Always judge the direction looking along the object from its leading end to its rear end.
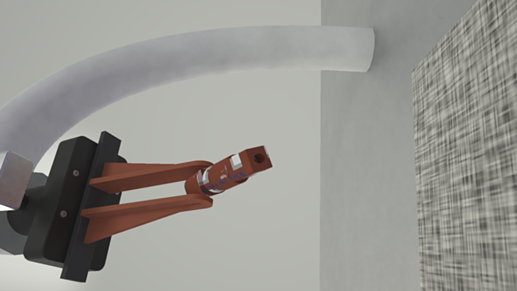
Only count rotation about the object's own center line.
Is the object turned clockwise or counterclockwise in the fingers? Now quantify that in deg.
counterclockwise, 30 deg
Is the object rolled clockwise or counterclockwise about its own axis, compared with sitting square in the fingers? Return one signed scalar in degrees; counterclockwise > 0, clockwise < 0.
30
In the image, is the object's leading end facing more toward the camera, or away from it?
toward
